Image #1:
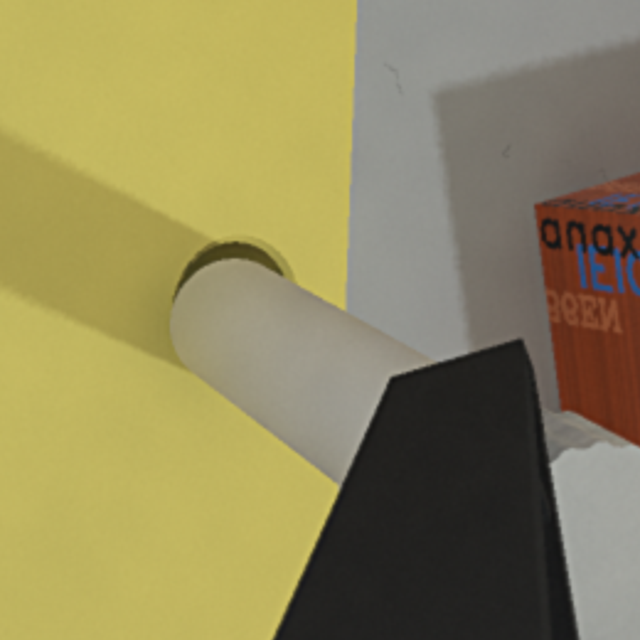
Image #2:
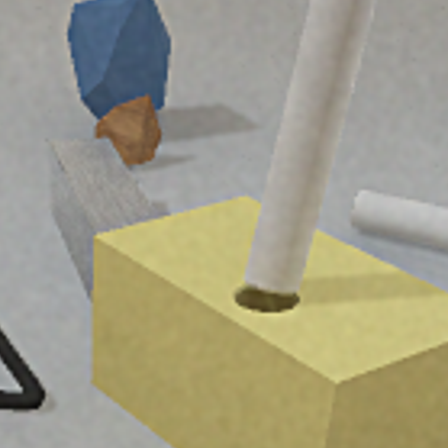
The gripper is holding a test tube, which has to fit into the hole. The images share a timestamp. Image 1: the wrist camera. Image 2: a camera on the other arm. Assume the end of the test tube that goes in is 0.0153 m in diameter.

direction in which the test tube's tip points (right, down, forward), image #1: [-0.41, -0.27, 0.87]
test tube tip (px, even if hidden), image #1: [230, 320]
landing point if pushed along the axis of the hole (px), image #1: [221, 319]
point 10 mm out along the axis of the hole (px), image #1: [283, 319]
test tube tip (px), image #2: [270, 287]
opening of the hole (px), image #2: [265, 297]
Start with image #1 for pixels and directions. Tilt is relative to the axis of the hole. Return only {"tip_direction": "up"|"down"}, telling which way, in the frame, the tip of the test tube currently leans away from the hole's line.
{"tip_direction": "up"}
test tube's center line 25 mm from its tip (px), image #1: [299, 366]
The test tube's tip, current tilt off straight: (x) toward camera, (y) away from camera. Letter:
y
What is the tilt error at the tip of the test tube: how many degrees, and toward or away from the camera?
13° away from the camera
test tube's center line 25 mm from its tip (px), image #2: [294, 192]
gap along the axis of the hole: 1.9 mm
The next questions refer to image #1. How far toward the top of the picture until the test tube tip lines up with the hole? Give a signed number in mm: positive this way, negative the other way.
1.4
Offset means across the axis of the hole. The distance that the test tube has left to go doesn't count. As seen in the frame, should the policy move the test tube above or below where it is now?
Above
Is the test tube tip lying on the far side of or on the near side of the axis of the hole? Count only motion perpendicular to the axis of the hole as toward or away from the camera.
near side
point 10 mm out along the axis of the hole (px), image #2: [270, 262]
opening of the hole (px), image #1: [237, 310]
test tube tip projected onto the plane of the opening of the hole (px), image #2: [269, 294]
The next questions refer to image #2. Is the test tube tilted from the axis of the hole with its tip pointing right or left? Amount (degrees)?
7° left
